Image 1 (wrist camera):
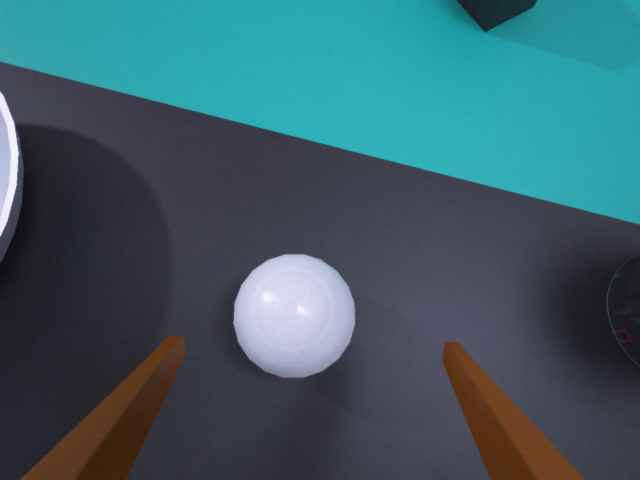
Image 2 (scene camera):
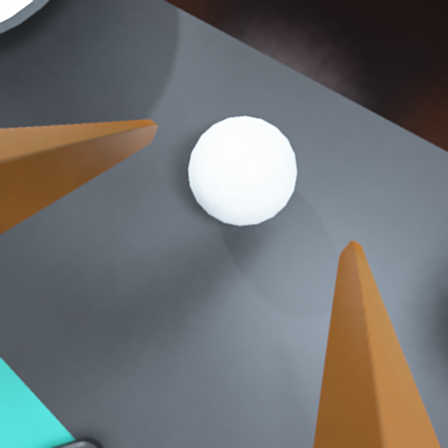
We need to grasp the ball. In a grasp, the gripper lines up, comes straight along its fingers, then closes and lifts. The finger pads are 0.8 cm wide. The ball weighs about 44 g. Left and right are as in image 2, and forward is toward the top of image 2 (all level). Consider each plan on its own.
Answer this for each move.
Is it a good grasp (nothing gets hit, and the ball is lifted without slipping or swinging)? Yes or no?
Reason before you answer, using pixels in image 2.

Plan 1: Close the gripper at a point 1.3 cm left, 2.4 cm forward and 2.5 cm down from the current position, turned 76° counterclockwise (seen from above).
Open fingertips: [149, 210] and [279, 82]
Their height above the table: 4.7 cm
Way in: clear.
The fingers overlap it by 0.7 cm from their tips.
They meet a corner or a slope.
That's too steep for friction to hold.
Answer: No

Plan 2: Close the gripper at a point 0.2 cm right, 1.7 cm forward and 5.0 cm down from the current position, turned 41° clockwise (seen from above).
Open fingertips: [220, 100] and [270, 250]
Their height above the table: 2.3 cm
Way in: clear.
The fingers overlap it by 3.0 cm from their tips.
Width at the pads: 5.1 cm
Once gripped, the pads press on it head-on.
Weight: about 44 g
Center of mass: [242, 172]
The pads can hold that.
Answer: Yes

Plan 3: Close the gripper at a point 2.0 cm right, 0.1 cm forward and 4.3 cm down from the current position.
Open fingertips: [212, 162] and [358, 248]
Their height above the table: 3.0 cm
Way in: a finger hits the ball at [198, 176].
Answer: No

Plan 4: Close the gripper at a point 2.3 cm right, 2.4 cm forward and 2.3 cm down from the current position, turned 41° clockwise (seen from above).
Open fingertips: [268, 58] and [328, 232]
Their height above the table: 5.0 cm
Way in: clear.
Between the pads: nothing. They close 0.4 cm to the side of it.
Answer: No

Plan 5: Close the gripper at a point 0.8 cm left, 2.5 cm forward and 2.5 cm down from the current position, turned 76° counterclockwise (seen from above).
Open fingertips: [159, 208] and [288, 80]
Their height above the table: 4.7 cm
Way in: clear.
The fingers overlap it by 0.8 cm from their tips.
They meet a corner or a slope.
That's too steep for friction to hold.
Answer: No
